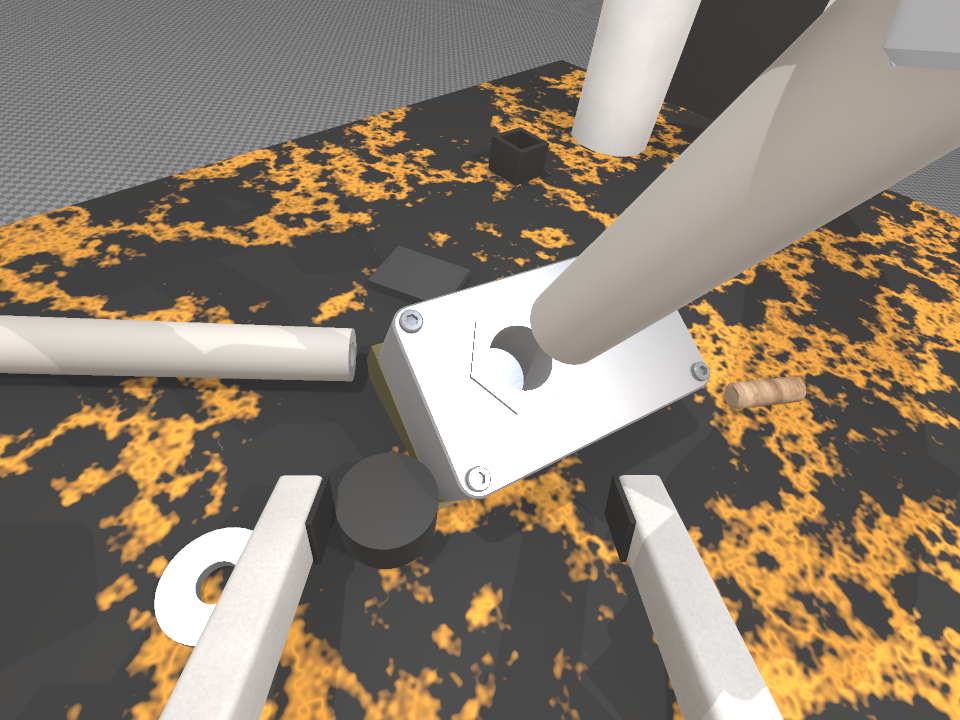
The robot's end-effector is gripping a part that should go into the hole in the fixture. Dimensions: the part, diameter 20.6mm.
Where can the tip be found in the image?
(567, 325)
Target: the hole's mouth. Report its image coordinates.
(521, 357)
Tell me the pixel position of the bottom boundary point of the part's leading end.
(570, 364)
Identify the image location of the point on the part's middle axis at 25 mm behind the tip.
(628, 279)
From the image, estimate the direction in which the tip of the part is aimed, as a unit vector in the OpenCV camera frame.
[-0.32, 0.31, 0.90]
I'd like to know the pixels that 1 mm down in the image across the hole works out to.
3.1
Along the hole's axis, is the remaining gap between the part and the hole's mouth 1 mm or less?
no
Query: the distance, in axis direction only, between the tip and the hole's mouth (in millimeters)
30
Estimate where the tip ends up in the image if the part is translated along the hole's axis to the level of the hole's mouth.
(520, 360)
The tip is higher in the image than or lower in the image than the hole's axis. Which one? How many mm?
1 mm lower
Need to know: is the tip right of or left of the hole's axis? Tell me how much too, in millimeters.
0 mm
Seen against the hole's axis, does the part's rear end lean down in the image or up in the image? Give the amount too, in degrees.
1° up
